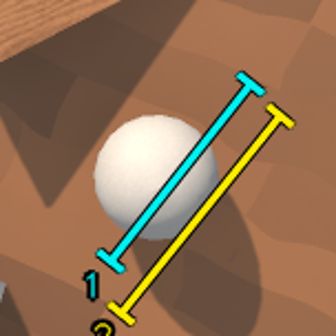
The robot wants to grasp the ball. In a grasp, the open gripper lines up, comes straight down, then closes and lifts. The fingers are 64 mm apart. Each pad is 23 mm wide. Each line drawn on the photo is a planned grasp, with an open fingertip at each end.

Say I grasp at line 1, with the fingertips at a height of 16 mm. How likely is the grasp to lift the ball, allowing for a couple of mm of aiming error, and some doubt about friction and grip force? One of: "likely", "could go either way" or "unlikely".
likely
